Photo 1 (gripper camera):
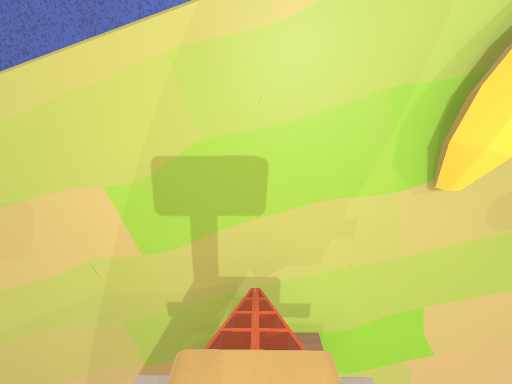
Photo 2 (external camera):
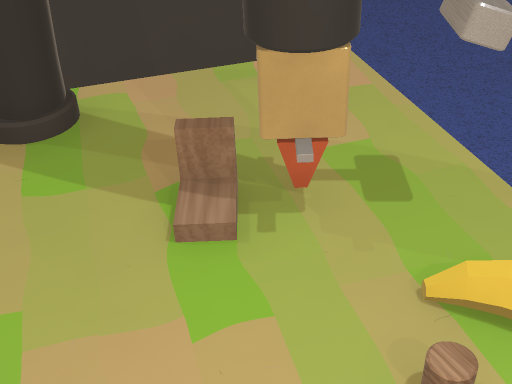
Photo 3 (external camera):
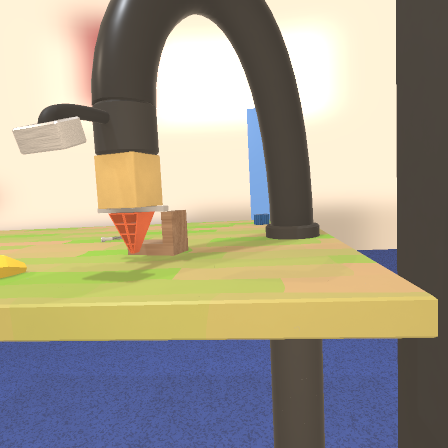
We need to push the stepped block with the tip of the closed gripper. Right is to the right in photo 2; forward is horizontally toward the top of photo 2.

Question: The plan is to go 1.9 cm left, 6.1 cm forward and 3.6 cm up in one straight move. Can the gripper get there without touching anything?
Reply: Yes
